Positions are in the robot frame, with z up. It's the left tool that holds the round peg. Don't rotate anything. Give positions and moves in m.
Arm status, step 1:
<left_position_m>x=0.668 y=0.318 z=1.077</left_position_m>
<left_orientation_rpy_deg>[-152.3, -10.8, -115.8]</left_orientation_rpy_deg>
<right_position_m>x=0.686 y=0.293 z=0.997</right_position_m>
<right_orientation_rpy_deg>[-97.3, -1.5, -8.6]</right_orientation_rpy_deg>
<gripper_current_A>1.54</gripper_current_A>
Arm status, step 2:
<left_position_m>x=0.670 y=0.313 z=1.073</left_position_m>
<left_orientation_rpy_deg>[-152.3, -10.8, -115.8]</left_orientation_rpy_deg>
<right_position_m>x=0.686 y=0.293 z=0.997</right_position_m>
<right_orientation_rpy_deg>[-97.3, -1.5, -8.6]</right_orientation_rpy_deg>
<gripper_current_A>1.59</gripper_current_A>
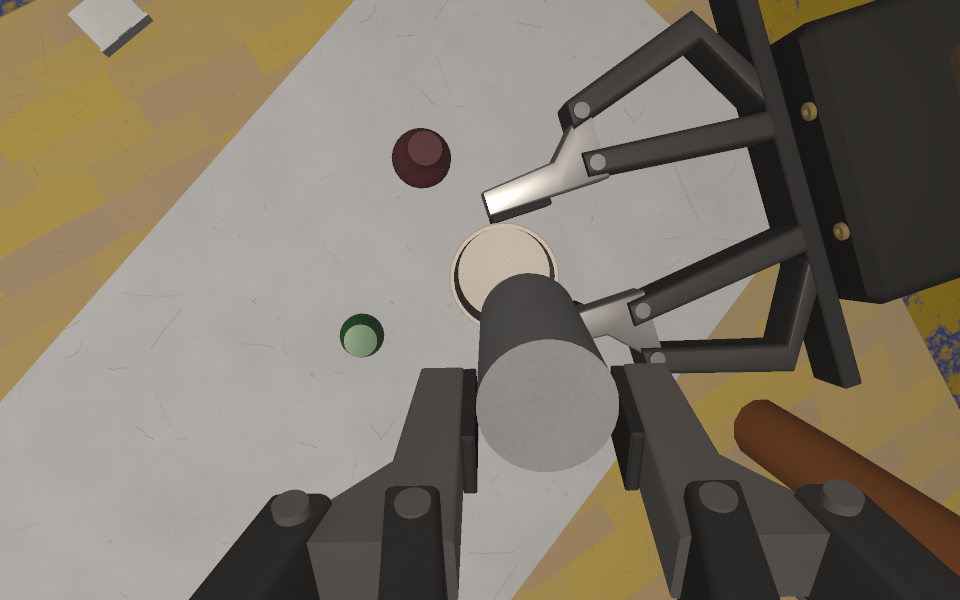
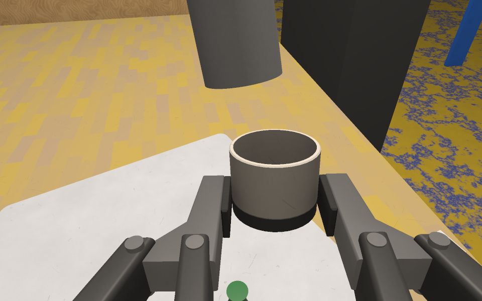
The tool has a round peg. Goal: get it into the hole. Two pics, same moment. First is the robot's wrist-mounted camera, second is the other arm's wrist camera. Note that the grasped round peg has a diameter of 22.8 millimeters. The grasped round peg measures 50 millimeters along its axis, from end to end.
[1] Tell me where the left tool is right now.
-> x=0.670 y=0.313 z=1.073

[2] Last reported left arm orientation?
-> [-152.3, -10.8, -115.8]

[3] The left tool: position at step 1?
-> x=0.668 y=0.318 z=1.077
